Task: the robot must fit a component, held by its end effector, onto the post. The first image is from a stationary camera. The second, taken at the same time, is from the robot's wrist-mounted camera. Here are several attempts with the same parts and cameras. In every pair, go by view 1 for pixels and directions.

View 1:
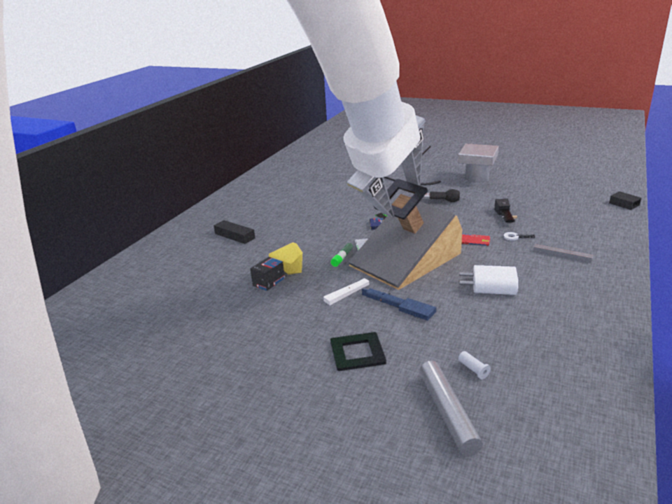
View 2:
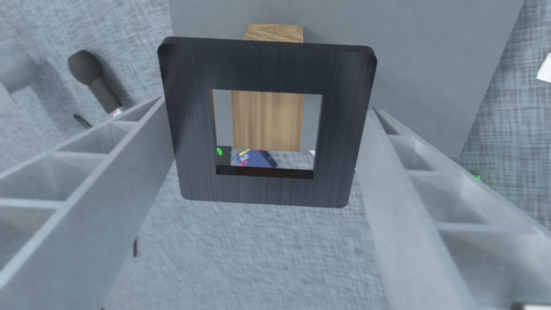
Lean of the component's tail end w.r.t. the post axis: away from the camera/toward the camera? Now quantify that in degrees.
0 degrees
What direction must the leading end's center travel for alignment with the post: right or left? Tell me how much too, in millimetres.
0.0 mm
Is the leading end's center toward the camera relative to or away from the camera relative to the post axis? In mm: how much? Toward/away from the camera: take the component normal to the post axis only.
0.0 mm
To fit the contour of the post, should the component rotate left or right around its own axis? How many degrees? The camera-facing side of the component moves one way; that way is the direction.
0 degrees
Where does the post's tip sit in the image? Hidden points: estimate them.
[401, 201]

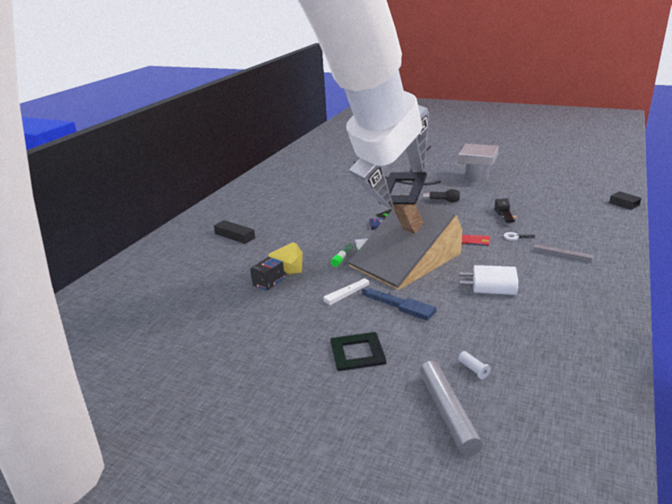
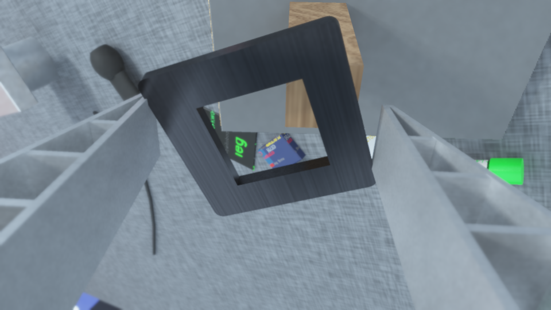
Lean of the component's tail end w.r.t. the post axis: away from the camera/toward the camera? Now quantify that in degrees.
0 degrees
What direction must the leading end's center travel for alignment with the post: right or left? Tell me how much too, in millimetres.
7.5 mm left
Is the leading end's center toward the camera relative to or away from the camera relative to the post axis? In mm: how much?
14.1 mm away
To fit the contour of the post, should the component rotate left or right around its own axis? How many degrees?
19 degrees left
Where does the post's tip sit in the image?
[401, 201]

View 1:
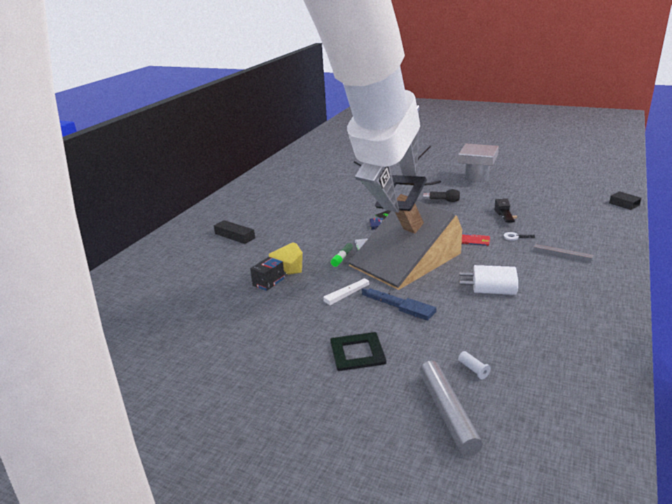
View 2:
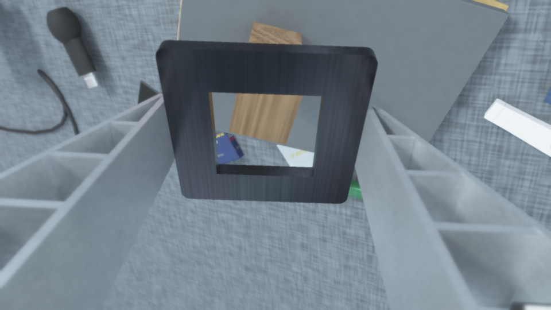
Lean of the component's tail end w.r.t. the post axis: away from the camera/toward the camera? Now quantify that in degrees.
1 degree away
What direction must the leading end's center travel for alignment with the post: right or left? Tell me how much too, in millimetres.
3.3 mm left
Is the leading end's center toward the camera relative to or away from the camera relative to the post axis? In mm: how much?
5.3 mm toward
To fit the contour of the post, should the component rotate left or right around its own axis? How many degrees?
12 degrees left
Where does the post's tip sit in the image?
[401, 201]
